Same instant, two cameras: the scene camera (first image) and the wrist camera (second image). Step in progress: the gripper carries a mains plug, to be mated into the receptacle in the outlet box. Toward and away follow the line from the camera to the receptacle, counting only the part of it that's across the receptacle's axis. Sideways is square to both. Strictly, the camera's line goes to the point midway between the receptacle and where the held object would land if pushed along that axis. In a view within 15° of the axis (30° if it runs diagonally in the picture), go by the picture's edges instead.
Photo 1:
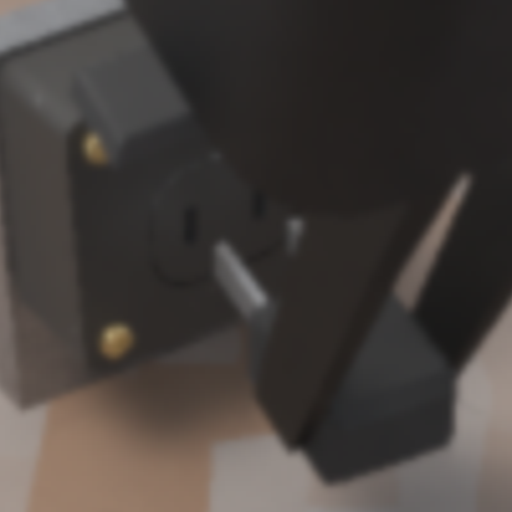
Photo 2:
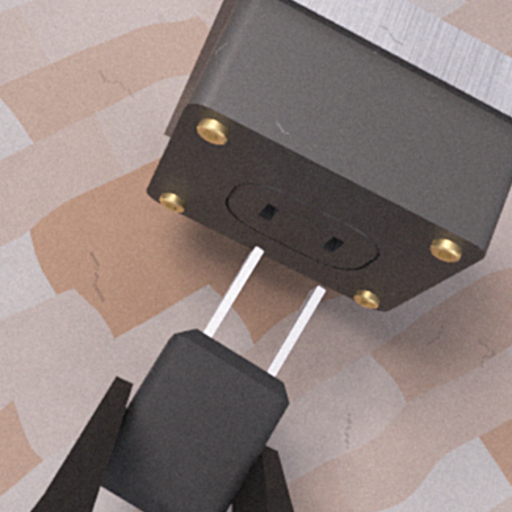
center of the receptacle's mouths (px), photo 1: (225, 212)
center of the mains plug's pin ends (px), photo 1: (255, 246)
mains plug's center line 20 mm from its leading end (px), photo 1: (312, 323)
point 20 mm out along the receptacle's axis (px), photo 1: (293, 272)
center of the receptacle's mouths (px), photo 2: (300, 228)
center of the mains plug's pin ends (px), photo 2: (288, 269)
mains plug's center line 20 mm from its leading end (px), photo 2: (230, 366)
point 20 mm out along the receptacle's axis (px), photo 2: (256, 330)
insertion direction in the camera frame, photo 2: [0.39, -0.88, 0.29]
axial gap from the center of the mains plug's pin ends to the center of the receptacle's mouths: 6.7 mm
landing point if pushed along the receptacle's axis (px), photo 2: (302, 236)
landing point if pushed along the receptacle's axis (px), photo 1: (233, 226)

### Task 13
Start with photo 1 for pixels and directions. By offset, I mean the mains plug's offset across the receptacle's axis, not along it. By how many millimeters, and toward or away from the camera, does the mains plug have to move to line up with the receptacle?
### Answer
3.3 mm toward the camera.

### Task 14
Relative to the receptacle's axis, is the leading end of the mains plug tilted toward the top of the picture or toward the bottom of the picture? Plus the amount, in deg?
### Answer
9° up

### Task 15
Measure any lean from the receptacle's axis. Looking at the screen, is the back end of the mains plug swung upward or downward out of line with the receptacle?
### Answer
downward

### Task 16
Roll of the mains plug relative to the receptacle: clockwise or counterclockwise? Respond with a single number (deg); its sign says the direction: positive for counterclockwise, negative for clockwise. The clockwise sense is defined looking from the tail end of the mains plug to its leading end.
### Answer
1

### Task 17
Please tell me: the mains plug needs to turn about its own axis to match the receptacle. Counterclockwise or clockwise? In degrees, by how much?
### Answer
1° clockwise

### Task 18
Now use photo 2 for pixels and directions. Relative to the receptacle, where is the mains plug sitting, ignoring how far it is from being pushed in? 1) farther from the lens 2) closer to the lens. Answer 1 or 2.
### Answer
1

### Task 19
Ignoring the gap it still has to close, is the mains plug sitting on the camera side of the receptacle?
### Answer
No
